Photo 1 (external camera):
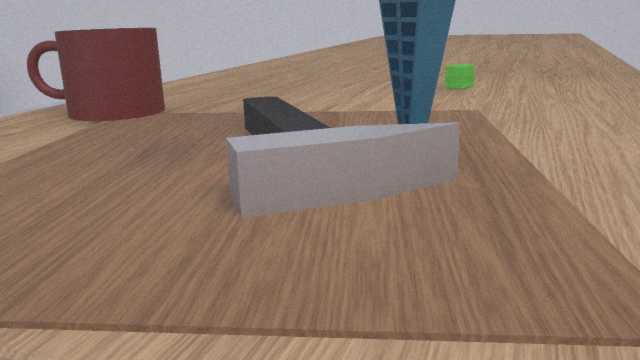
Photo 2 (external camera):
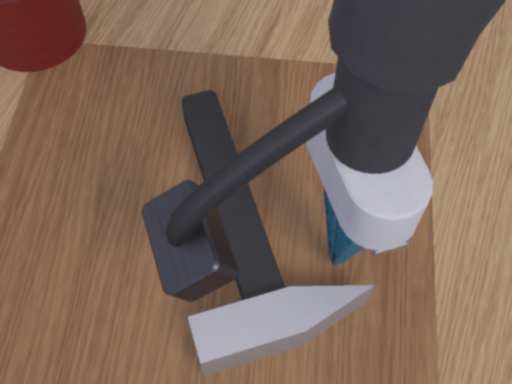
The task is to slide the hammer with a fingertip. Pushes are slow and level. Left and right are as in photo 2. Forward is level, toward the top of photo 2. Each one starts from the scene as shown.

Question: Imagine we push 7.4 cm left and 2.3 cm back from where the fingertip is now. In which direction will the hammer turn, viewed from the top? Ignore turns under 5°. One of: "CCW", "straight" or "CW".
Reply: CCW

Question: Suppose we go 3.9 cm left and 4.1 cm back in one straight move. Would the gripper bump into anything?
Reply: Yes.

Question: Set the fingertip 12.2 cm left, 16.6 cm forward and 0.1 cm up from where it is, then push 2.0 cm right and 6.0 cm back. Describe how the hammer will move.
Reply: It slides along with almost no turn.

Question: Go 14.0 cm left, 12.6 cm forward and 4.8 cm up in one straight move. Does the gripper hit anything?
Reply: No.

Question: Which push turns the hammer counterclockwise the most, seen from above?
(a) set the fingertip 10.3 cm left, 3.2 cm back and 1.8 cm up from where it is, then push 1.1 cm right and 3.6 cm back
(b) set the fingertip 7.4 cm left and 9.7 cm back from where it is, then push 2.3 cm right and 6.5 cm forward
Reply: (a)

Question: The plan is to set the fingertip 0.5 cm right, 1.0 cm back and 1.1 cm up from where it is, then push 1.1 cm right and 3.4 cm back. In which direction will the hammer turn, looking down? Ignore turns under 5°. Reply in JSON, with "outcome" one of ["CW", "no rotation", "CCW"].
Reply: {"outcome": "CW"}

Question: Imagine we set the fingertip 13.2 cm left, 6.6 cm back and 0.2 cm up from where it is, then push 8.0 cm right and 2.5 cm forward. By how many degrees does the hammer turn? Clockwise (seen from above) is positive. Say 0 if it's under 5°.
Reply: 0

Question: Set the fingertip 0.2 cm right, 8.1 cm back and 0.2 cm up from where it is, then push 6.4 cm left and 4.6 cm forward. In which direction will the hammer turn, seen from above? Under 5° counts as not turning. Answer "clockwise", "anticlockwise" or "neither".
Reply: neither

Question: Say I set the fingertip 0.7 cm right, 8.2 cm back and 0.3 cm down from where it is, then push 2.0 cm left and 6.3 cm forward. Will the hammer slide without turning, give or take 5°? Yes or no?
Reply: No

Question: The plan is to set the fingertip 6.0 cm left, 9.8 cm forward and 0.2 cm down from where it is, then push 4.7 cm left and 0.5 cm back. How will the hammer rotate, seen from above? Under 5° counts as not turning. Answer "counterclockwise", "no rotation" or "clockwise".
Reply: counterclockwise

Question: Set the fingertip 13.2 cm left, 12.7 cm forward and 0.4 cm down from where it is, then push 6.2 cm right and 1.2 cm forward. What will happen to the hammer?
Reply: It slides, and turns clockwise by about 15° (seen from above).

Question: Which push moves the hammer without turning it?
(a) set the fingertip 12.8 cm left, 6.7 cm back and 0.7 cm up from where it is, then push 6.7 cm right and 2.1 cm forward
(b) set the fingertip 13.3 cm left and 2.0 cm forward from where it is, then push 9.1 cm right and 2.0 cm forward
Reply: (a)

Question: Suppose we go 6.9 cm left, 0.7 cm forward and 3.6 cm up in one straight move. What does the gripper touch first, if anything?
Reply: Nothing

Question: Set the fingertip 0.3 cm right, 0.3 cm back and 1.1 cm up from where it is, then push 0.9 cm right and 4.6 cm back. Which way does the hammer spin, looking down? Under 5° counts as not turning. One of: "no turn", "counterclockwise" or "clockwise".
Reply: clockwise

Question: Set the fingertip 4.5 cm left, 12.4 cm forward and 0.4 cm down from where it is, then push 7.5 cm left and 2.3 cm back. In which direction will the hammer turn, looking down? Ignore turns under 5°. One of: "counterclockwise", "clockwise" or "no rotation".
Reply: counterclockwise
